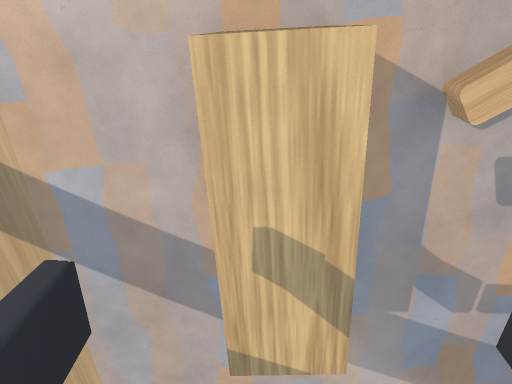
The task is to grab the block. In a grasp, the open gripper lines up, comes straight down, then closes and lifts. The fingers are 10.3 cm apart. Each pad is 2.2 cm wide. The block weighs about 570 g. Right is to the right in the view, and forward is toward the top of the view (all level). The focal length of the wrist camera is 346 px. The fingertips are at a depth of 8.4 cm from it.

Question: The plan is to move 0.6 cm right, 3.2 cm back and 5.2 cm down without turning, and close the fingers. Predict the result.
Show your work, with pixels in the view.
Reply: Open fingertips: (172, 268) and (419, 276)
Their height above the table: 10.2 cm
Way in: clear.
Between the pads: nothing. They close 0.7 cm short of it.
Answer: The fingers miss it, and close on air.
